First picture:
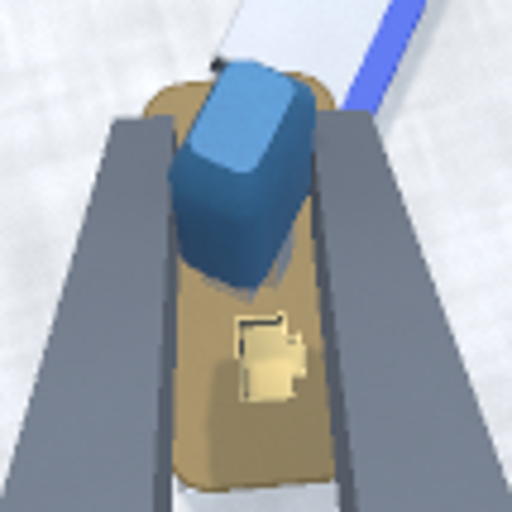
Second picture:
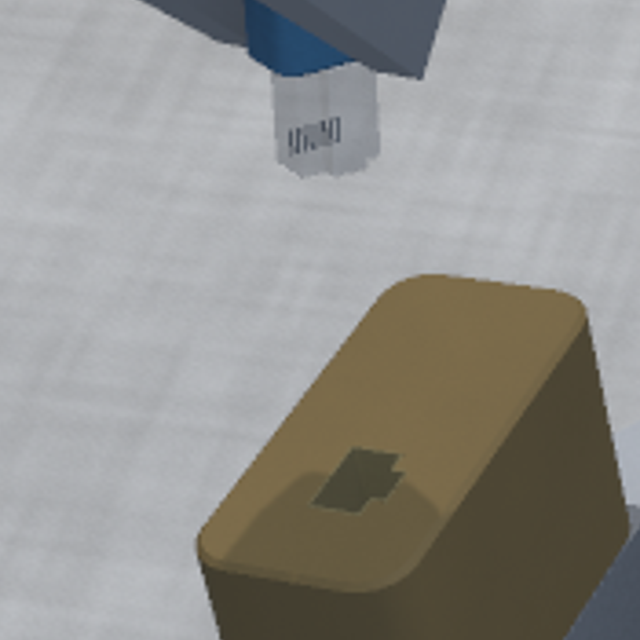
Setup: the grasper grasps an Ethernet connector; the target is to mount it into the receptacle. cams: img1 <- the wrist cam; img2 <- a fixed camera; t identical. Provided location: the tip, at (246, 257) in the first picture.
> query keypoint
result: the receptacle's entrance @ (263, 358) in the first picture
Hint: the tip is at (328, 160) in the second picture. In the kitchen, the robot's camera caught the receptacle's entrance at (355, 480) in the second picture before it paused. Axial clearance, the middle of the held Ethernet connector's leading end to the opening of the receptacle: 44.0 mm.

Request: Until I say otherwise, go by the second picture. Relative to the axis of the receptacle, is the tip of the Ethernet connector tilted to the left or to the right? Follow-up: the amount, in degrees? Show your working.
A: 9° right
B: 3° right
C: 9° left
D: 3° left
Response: Tip at (328, 160)
10 mm back along its center line: (324, 88)
If it were straight, that would be at (313, 95)
The difference has a component of 12.8 px to the right
At about 7.87 px/mm, that's 12.8 / 7.87 = 1.6 mm
Its tail end leans asin(1.6 / 10) = 9° that way, so its tip points to the left
Answer: C
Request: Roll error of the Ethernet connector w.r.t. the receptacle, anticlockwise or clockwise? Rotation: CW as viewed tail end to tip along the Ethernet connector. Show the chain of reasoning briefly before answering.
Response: Across its tip, its midline runs from (289, 171) to (367, 149)
Matched to the receptacle, that would run from (306, 177) to (350, 143)
So it's rolled about 30° clockwise
Answer: Clockwise
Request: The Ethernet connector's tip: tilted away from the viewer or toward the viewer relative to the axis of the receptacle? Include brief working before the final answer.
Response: Tip at (328, 160)
10 mm back along its center line: (324, 88)
If it were straight, that would be at (313, 95)
The difference has a component of 5.7 px away from the viewer
At about 4.08 px/mm, that's 5.7 / 4.08 = 1.4 mm
Its tail end leans asin(1.4 / 10) = 8° that way, so its tip points toward the viewer
Answer: Toward
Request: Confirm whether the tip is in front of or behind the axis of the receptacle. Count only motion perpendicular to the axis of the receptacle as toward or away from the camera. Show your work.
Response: Tip at (328, 160), receptacle at (355, 480)
Gap along the axis ≈ 44.0 mm
Pushed straight in, it lands at (393, 430)
Its miss has a component of 39.3 px away from the viewer
Scale that way ≈ 4.49 px/mm
Offset = 39.3 / 4.49 = 8.8 mm
Answer: Behind
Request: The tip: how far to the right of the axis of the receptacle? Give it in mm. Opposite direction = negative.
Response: +6.5
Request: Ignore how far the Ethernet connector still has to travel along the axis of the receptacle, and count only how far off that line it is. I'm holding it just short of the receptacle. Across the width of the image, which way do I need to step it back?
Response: To the left.
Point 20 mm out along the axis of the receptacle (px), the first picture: (259, 350)
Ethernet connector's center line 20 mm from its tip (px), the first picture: (245, 203)
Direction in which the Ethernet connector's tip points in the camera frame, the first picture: [-0.01, 0.40, 0.92]
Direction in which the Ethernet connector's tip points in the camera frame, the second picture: [0.03, 0.93, 0.37]
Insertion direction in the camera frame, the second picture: [0.17, 0.84, 0.52]
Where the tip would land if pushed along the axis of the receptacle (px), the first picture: (258, 289)
